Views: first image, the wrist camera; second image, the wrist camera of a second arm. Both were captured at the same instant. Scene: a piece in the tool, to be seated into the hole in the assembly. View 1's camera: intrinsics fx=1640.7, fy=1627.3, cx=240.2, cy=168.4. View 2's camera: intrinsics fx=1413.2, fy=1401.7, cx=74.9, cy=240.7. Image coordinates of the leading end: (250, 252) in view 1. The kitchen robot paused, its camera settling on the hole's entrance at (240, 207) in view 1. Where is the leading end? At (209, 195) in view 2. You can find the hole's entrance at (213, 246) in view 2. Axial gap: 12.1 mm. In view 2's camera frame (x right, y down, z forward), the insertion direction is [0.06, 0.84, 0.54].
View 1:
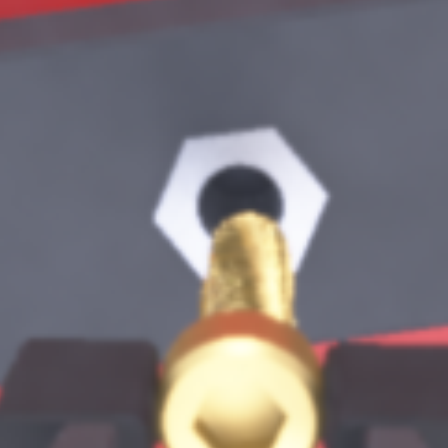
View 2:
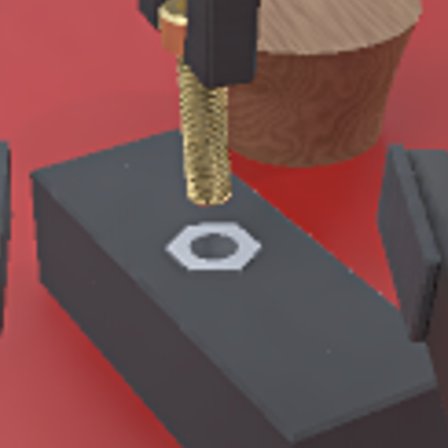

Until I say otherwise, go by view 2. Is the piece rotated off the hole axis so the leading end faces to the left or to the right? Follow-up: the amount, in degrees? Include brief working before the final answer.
Leading end at (209, 195)
20 mm back along its center line: (202, 97)
If it were straight, that would be at (208, 96)
The difference has a component of 5.9 px to the left
At about 5.86 px/mm, that's 5.9 / 5.86 = 1.0 mm
Its rear end leans asin(1.0 / 20) = 3° that way, so its leading end points to the right
Final answer: 3 deg right

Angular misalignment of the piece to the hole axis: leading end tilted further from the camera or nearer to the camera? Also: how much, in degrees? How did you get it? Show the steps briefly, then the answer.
If it were straight, the piece would be seen about 59° from end-on
It's seen about 58° from end-on
Its rear end leans 59 - 58 = 1° nearer to the camera, so its leading end points further from the camera
Final answer: 1 deg further

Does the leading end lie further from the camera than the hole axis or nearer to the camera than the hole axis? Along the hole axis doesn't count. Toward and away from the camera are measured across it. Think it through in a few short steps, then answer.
View 2: leading end at (209, 195), hole at (213, 246)
View 1: leading end at (250, 252), hole at (240, 207)
Let g be the gap along the axis, d the offset away from view 2's camera, and s the offset to the right in view 2
s ≈ -0.7 mm
In view 2 it looks 9.3 mm out along the axis: 0.83 g + 0.55 d = 9.3
In view 1 it looks 1.2 mm across the axis (right is positive): -0.95 d + 0.33 s = 1.2
Solving: g = 12.2 mm, d = -1.5 mm
Final answer: Nearer
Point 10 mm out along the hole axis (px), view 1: (239, 234)
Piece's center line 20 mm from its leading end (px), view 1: (245, 332)
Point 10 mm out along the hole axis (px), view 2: (213, 200)
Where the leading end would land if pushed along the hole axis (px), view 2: (209, 251)
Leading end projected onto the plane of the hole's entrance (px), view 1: (251, 219)
